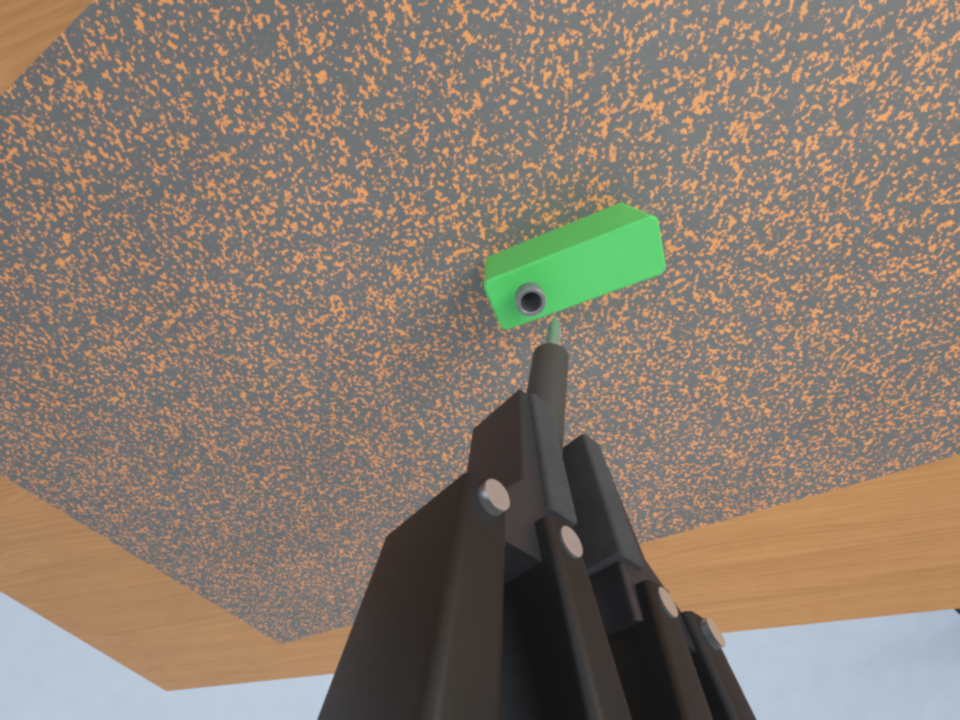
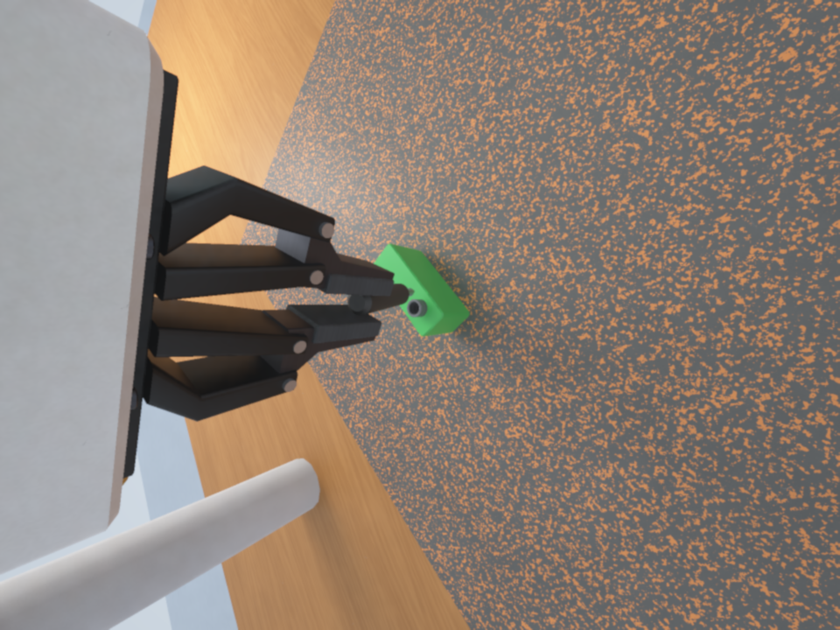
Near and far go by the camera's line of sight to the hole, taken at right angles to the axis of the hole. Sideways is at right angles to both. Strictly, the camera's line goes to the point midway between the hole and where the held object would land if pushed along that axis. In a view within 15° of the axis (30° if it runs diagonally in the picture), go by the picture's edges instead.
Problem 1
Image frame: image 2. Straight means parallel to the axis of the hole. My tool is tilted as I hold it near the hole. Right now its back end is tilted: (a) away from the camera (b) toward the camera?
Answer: b

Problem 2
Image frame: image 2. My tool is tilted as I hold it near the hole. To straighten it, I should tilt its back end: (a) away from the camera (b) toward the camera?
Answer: a

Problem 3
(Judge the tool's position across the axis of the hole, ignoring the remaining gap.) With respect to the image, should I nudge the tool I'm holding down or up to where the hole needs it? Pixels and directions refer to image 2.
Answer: down

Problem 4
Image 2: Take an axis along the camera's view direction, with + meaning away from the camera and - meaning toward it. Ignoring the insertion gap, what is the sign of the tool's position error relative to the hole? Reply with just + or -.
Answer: -

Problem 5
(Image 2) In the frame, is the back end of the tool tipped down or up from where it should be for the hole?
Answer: down

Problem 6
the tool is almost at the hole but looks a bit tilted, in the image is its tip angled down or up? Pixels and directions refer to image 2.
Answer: its tip is angled up.
